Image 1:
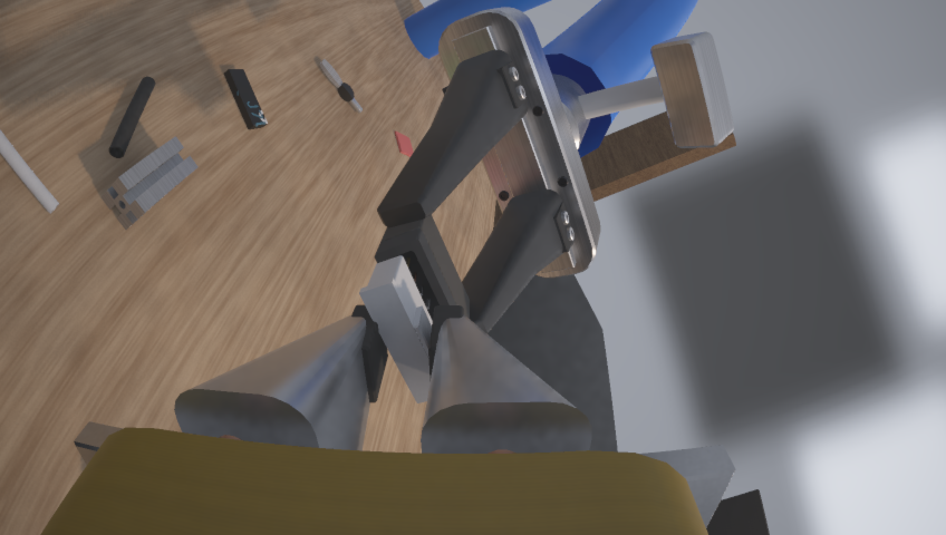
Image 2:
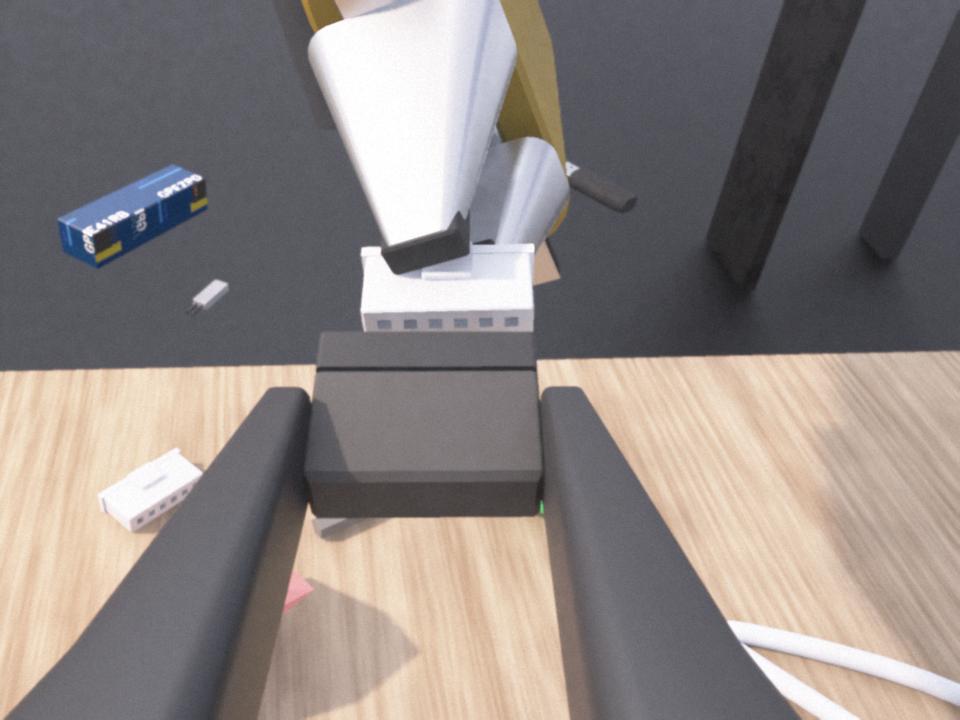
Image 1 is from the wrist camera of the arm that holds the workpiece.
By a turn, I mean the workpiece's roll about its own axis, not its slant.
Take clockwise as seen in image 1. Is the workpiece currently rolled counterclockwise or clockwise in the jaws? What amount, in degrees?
19 deg counterclockwise

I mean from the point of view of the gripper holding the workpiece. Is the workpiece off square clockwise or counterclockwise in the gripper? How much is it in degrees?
19 deg counterclockwise

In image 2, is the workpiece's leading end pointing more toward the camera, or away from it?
toward
